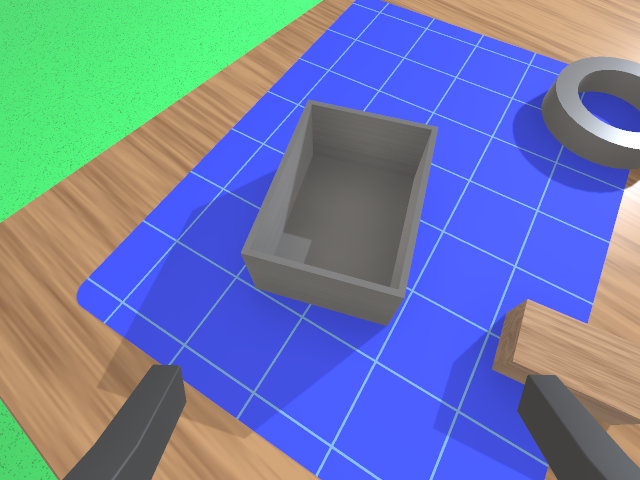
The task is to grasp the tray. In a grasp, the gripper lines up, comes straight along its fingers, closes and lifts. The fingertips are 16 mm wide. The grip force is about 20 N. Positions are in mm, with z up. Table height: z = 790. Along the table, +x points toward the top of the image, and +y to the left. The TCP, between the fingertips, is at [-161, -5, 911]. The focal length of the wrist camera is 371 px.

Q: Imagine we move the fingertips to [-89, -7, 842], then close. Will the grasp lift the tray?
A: No.

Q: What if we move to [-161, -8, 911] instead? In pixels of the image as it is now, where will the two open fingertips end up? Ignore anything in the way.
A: [192, 384] and [530, 393]

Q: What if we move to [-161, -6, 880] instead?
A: [210, 394] and [484, 401]
